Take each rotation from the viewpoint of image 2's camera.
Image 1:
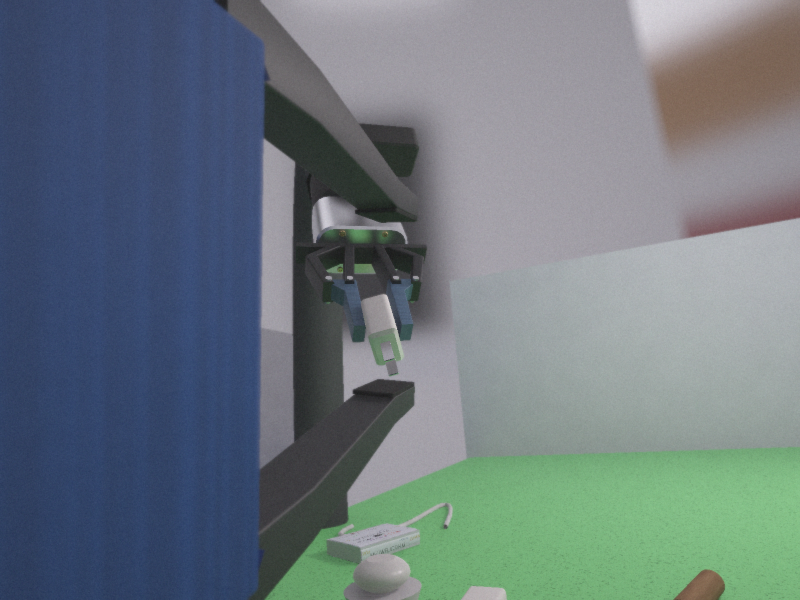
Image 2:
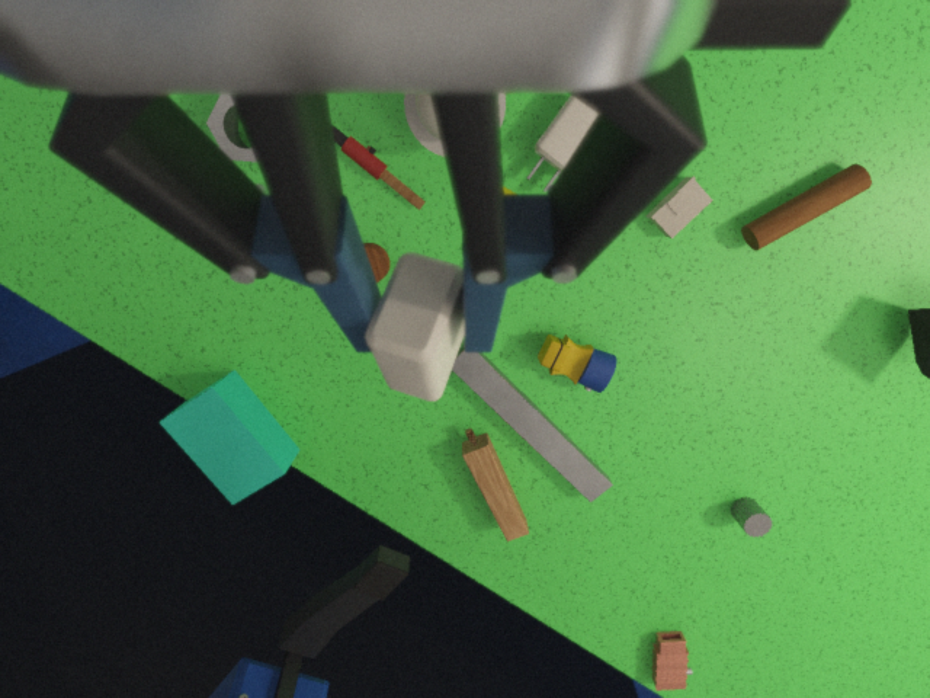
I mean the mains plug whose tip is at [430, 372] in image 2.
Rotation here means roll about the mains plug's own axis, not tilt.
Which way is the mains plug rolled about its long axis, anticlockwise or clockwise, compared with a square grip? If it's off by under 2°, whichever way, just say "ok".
Clockwise
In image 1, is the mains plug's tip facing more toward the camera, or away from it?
Toward
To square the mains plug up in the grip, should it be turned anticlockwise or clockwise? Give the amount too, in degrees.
18° anticlockwise
